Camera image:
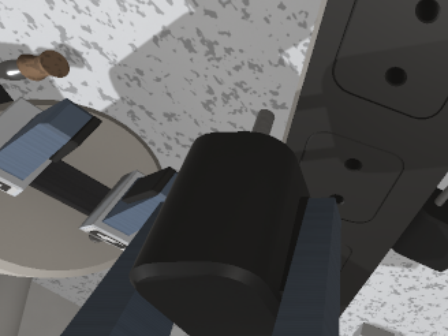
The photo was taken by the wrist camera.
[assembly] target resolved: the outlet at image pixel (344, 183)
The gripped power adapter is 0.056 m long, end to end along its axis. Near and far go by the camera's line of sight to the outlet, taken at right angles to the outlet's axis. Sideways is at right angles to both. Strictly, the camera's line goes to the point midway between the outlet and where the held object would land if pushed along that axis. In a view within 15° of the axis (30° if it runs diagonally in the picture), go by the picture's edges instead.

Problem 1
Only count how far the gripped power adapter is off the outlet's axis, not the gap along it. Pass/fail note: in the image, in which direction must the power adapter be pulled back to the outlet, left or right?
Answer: Right
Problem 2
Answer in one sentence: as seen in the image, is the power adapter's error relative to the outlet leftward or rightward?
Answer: Its error is leftward.
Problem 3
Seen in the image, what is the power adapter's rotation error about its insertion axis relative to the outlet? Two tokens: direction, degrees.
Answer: anticlockwise 26
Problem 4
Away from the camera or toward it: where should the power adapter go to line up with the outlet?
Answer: Away from it
